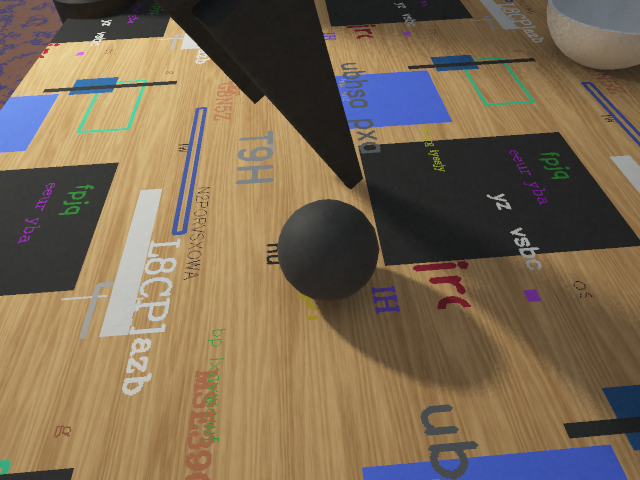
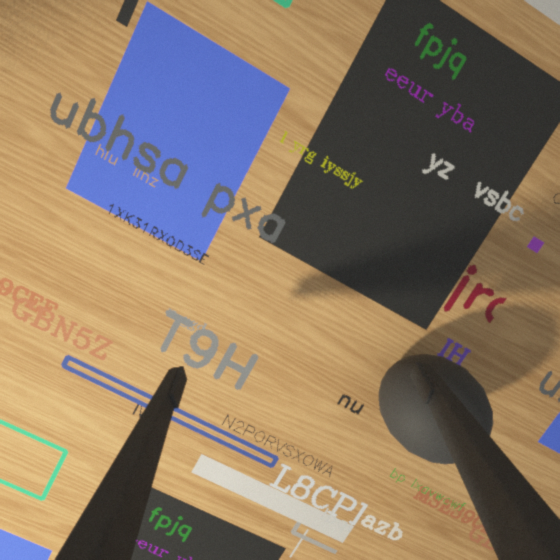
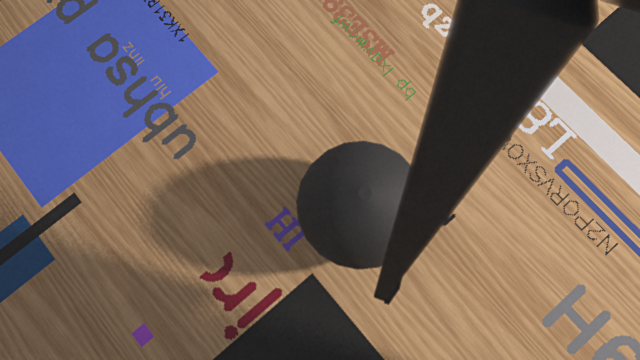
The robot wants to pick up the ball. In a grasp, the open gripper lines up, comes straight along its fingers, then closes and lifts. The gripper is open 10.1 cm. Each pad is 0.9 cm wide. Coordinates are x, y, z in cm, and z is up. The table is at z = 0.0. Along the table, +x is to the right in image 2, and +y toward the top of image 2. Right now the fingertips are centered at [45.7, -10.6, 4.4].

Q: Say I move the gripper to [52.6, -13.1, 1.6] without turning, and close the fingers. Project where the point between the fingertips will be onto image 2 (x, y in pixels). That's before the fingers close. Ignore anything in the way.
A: [417, 387]

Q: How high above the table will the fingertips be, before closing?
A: 1.6 cm

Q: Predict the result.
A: It's held firmly, and lifts cleanly.

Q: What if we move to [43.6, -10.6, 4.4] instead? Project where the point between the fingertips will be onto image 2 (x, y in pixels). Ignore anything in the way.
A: [253, 370]

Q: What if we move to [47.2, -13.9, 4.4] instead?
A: [331, 435]

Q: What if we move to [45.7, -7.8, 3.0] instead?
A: [297, 301]

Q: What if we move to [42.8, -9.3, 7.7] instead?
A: [219, 380]

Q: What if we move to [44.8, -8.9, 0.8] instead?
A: [277, 311]

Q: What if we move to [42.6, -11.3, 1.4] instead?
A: [239, 356]
